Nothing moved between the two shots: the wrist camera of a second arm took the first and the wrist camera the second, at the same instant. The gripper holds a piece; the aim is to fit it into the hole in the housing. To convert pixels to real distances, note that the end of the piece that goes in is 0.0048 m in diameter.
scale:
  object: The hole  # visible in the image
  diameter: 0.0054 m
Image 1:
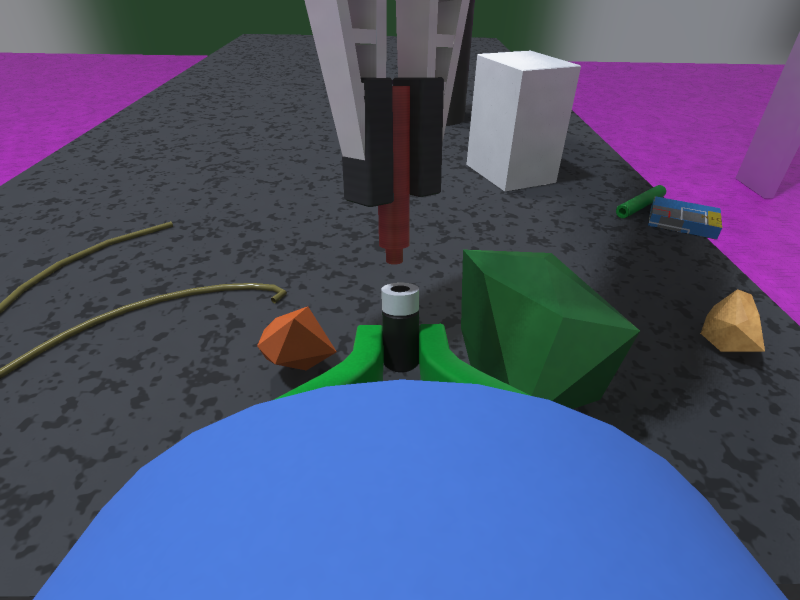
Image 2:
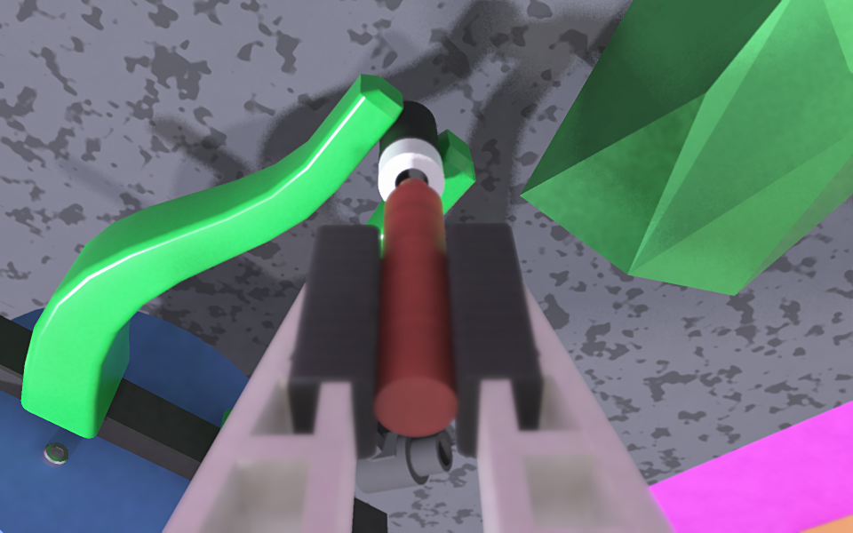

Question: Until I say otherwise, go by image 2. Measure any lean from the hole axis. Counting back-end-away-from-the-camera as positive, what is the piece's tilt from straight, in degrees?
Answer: 2 degrees
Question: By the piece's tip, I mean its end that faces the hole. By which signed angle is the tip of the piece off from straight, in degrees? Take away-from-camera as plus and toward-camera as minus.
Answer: -2°
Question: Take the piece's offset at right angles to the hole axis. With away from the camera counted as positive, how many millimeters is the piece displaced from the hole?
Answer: -2 mm
